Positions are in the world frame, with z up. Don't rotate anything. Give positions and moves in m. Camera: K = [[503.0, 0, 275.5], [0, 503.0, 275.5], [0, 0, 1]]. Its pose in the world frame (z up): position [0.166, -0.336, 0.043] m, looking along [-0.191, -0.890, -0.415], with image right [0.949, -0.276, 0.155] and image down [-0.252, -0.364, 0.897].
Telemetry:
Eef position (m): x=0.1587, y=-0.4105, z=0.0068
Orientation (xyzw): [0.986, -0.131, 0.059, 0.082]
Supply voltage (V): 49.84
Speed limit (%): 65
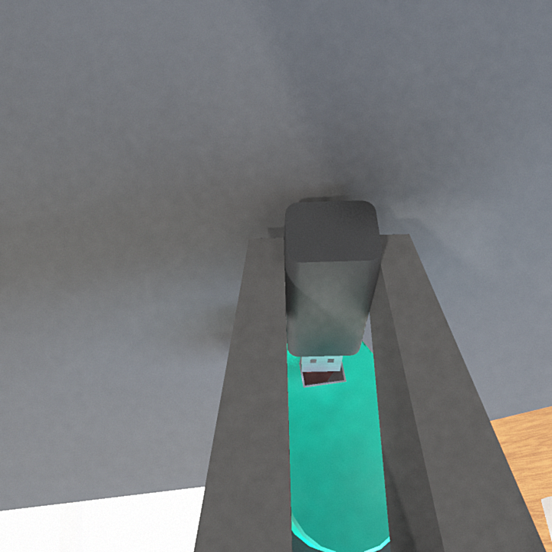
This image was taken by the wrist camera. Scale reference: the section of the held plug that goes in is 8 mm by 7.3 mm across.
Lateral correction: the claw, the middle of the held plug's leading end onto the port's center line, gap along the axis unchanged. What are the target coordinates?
x=0.1588, y=-0.4105, z=0.0086
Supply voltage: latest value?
49.84 V
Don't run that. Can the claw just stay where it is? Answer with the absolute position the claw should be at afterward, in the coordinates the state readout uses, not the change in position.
x=0.1587, y=-0.4105, z=0.0068
